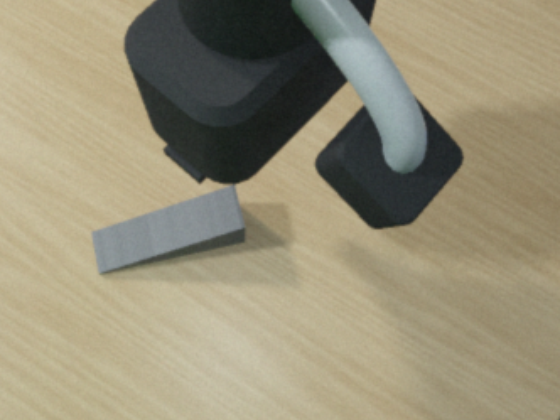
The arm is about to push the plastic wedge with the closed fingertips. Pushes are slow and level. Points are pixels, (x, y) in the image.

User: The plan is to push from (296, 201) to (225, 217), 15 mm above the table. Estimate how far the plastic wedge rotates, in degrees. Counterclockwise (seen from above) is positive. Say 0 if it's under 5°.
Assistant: 0
